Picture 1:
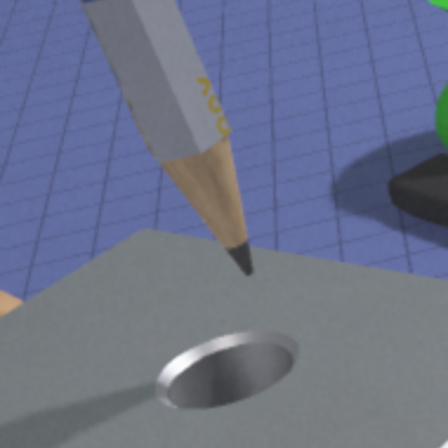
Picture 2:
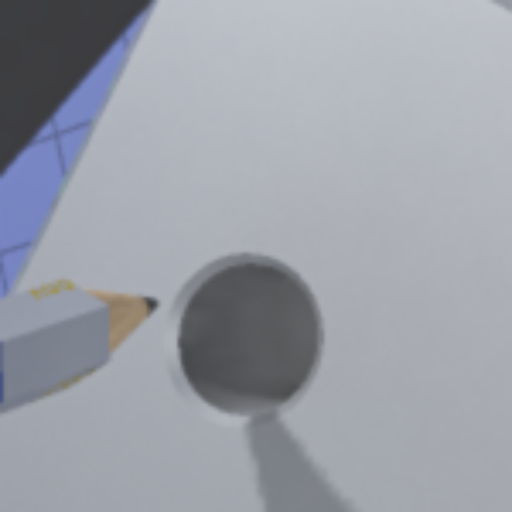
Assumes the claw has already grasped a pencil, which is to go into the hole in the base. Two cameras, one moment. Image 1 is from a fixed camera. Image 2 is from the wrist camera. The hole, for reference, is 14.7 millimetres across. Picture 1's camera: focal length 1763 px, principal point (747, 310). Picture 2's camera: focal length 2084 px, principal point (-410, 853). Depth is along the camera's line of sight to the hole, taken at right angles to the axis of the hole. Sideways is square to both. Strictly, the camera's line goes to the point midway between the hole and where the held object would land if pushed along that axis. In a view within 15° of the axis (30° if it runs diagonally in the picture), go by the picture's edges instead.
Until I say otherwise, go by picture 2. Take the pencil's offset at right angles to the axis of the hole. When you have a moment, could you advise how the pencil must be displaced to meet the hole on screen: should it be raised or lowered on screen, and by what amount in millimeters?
Lowered, 5.0 mm
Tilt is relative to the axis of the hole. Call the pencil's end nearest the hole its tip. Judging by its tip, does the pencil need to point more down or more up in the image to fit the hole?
down
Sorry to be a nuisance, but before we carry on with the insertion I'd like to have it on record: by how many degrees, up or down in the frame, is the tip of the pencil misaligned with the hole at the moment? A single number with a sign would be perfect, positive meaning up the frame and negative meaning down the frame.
+5°
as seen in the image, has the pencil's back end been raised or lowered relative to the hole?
it's been lowered.
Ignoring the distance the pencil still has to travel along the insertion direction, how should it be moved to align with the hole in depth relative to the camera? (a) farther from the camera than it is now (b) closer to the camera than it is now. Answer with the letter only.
b
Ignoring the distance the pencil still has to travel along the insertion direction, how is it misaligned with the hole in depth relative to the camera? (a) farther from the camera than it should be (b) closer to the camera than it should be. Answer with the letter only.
a
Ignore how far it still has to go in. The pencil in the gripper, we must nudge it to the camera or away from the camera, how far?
To the camera, 3.6 mm.
